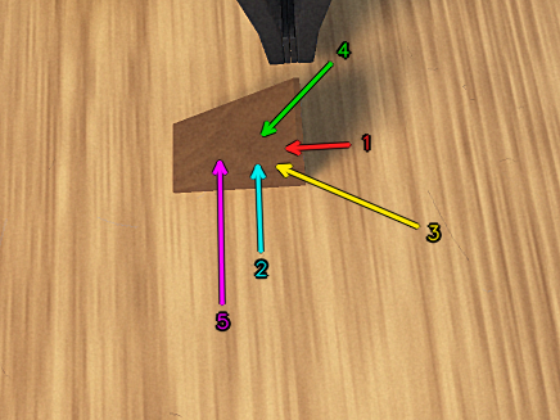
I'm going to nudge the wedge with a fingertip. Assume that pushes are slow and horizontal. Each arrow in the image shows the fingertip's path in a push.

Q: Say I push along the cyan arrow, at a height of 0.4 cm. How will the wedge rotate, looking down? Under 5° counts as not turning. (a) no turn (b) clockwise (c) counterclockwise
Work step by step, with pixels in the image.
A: The push goes from (260, 250) to (257, 166).
In the image, it goes mostly up.
The center of mass is at (253, 143). Projected to the push's height, it's at (256, 151).
The push's line passes through the center of mass.
Pushing up, through the center of mass, slides it with almost no turn.
Answer: a
